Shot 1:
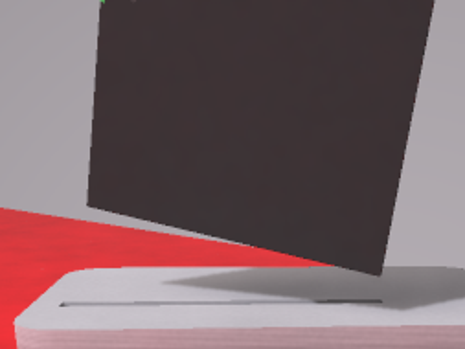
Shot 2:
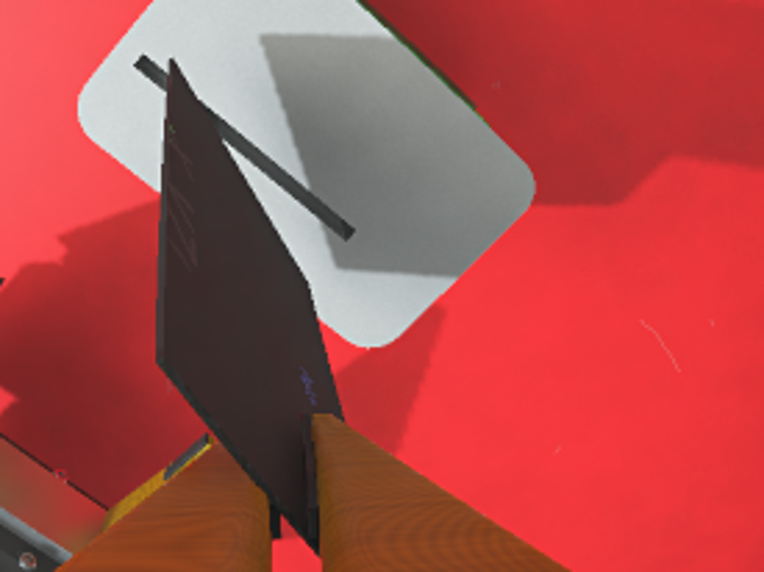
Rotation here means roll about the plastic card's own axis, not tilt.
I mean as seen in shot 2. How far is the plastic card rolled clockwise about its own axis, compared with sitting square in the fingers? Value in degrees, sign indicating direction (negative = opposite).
-26
